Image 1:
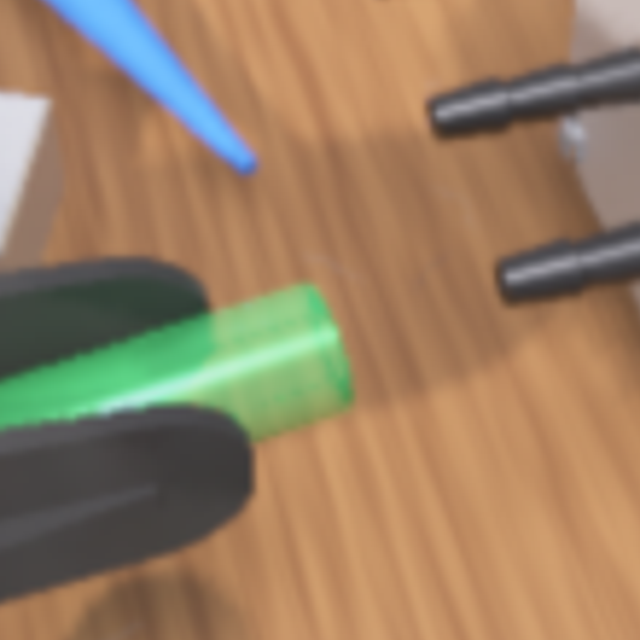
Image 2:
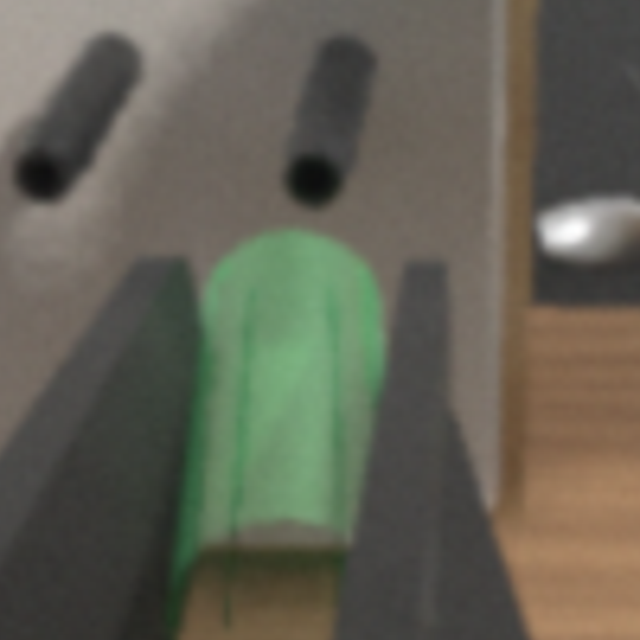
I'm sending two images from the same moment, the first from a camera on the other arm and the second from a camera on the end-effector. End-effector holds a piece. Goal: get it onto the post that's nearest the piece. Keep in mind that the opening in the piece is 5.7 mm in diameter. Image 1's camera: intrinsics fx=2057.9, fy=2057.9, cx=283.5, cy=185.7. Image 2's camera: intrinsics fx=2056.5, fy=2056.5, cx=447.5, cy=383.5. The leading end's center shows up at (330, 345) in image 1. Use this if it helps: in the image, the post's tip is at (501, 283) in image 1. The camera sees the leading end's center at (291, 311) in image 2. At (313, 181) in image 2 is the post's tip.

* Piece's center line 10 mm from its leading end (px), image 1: (215, 384)
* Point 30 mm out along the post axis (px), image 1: (140, 368)
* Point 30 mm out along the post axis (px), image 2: (262, 372)
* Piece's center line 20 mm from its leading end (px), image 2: (288, 471)
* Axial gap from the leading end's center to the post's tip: 14.4 mm
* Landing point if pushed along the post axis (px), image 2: (313, 226)
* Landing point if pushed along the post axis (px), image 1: (498, 306)

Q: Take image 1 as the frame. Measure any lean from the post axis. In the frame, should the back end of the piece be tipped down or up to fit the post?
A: up

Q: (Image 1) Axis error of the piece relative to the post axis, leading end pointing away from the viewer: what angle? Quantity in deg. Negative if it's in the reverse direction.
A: 2

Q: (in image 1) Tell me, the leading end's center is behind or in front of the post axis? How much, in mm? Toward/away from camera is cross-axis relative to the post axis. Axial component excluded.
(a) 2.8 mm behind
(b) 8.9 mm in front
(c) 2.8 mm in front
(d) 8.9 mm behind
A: a

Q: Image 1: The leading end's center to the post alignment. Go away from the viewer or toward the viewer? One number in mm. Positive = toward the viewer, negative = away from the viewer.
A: 2.8

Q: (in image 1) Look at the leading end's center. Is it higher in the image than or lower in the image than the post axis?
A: Lower
